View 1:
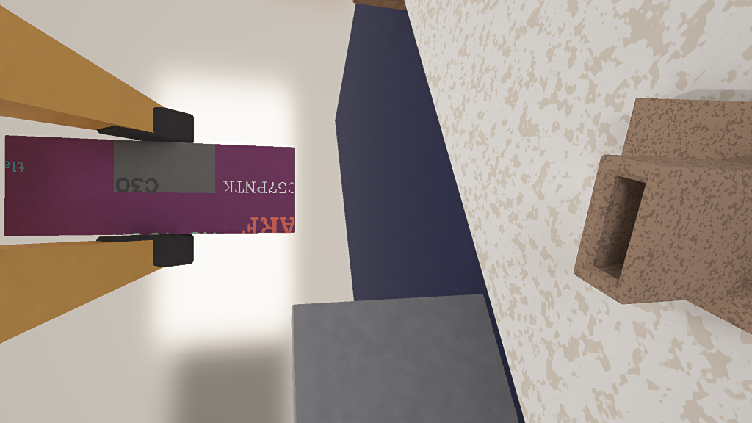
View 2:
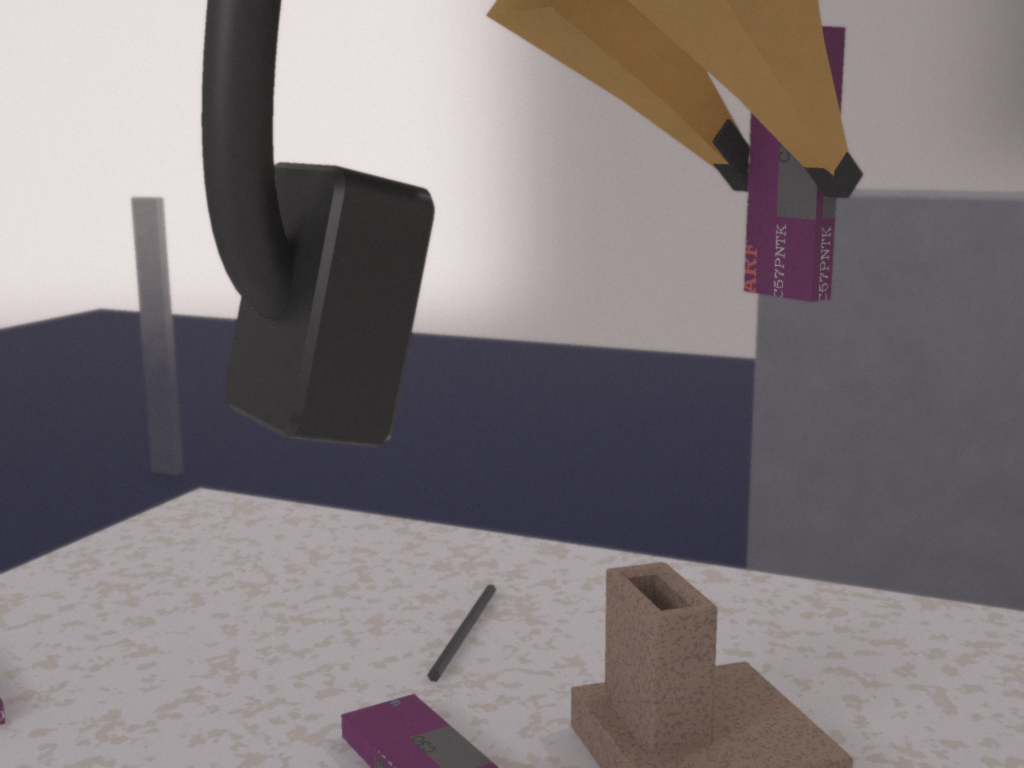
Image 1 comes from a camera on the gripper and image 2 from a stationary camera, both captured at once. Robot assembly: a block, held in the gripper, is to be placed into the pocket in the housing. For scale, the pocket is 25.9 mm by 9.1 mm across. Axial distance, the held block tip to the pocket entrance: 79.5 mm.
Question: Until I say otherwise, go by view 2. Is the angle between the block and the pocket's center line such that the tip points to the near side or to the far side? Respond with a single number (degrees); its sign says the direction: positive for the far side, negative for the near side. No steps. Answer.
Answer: 0
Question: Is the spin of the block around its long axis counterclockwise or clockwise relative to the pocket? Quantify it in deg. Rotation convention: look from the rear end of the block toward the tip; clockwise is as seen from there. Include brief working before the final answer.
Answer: Across its tip, its midline runs from (753, 290) to (821, 301)
Matched to the pocket, that would run from (764, 289) to (809, 302)
So it's rolled about 18° counterclockwise
Answer: Counterclockwise, 18°
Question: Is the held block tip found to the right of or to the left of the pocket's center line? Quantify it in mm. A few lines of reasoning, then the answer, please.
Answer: Tip at (786, 295), pocket at (659, 587)
Gap along the axis ≈ 79.5 mm
Pushed straight in, it lands at (773, 572)
Its miss has a component of 113.0 px right
Scale that way ≈ 3.63 px/mm
Offset = 113.0 / 3.63 = 31.1 mm
Answer: Right, 31.1 mm
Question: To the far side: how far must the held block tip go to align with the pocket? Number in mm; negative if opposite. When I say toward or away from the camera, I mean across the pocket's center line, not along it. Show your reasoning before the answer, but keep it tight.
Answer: View 2: tip at (786, 295), pocket at (659, 587)
View 1: tip at (294, 190), pocket at (612, 227)
Let g be the gap along the axis, d the offset away from view 2's camera, and s the offset to the right in view 2
s ≈ 31.2 mm
In view 2 it looks 79.1 mm out along the axis: 0.93 g + 0.38 d - 0.02 s = 79.1
In view 1 it looks -11.6 mm across the axis (down is positive): 0.68 d - 0.73 s = -11.6
Solving: g = 79.0 mm, d = 16.4 mm
Answer: -16.4
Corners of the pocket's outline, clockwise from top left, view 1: (611, 174), (641, 182), (614, 280), (588, 265)
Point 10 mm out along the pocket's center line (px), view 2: (660, 553)
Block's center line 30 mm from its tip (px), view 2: (791, 182)
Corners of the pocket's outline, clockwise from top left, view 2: (626, 572), (656, 569), (694, 603), (663, 607)
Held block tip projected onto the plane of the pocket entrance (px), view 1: (531, 194)
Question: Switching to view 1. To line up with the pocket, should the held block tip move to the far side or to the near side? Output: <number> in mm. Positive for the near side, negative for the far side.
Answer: 33.8
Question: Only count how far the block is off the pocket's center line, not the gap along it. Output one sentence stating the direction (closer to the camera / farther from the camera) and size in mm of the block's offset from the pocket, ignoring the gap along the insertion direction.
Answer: The block is 33.8 mm farther from the camera.
